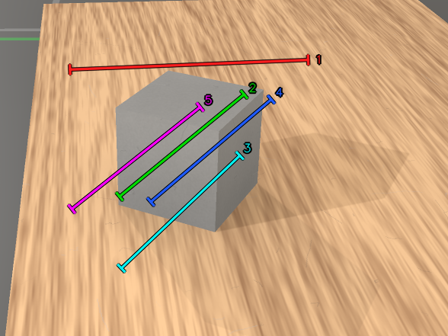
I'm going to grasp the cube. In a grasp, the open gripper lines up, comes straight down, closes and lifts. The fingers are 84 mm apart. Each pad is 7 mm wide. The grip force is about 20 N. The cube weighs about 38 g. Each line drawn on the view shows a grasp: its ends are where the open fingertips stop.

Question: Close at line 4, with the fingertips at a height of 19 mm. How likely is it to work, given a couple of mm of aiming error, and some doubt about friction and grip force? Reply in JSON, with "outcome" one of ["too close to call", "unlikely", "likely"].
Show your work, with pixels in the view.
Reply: Open fingertips: [150, 201] and [271, 99]
Way in: clear.
The fingers overlap it by 16 mm from their tips.
Width at the pads: 34 mm
Once gripped, the pads press on it head-on.
Weight: about 38 g
Center of mass: [190, 147], 9 mm horizontally from the middle of where it's gripped
The pads can hold that.
Answer: {"outcome": "likely"}
